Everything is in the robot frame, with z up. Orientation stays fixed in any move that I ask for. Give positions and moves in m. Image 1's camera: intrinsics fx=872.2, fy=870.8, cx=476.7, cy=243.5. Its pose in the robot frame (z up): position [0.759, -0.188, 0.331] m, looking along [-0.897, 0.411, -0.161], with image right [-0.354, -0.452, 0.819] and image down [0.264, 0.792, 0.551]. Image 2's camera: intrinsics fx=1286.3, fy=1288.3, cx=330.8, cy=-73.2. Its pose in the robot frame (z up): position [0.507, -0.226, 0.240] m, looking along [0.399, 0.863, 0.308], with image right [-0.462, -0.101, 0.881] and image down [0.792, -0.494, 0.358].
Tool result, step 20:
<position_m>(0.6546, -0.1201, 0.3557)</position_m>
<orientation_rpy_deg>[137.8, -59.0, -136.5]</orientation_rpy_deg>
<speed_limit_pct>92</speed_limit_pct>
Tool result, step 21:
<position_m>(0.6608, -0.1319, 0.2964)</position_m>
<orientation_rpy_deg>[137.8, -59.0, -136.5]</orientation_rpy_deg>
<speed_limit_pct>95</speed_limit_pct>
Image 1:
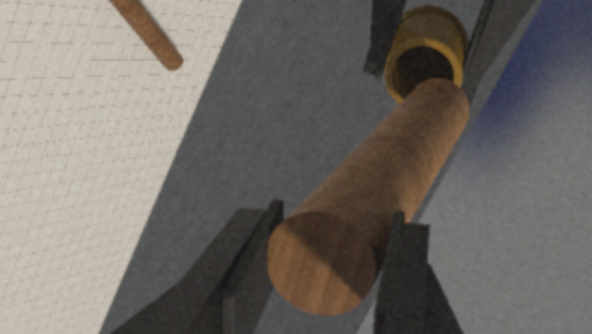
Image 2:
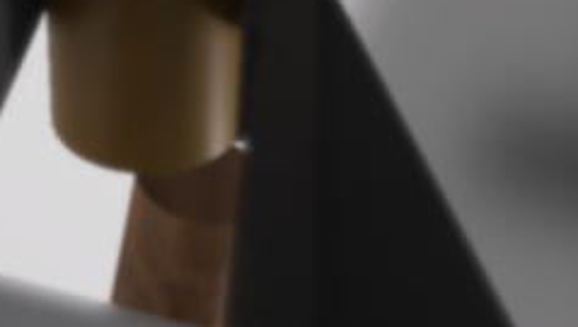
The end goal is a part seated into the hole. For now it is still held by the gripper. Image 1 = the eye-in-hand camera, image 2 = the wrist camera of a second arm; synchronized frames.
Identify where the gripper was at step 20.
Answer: (0.6546, -0.1201, 0.3557)
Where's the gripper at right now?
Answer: (0.6608, -0.1319, 0.2964)
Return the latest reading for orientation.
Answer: [137.8, -59.0, -136.5]
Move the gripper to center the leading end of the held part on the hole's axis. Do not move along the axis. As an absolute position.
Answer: (0.6629, -0.1342, 0.2915)
